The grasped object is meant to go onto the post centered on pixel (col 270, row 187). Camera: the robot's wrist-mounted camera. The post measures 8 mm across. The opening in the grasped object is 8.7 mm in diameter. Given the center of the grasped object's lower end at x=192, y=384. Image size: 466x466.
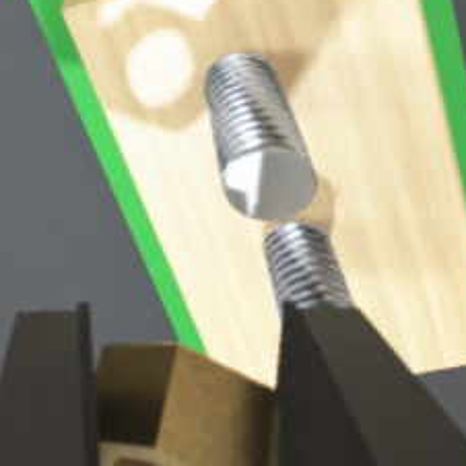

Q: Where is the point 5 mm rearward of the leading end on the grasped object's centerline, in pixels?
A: x=178, y=458
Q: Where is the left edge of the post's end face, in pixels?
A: x=224, y=192
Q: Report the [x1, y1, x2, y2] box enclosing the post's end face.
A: [224, 149, 317, 223]
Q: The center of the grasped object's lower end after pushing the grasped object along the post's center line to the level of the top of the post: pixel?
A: x=182, y=277
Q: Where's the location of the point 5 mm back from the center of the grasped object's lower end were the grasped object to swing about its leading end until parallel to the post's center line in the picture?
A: x=198, y=451
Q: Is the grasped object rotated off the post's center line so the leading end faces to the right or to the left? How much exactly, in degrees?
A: 19 degrees right
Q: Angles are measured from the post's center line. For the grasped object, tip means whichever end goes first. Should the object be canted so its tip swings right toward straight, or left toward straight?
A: Left
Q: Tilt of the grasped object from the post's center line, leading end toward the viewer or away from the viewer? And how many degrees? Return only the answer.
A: 16 degrees toward
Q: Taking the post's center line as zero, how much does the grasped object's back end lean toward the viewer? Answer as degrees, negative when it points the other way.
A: -16
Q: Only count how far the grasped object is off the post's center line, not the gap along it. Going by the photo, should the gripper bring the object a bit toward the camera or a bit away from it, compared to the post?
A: A bit toward the camera, 8.9 mm.
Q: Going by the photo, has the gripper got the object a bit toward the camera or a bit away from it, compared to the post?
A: A bit away from the camera, 8.9 mm.
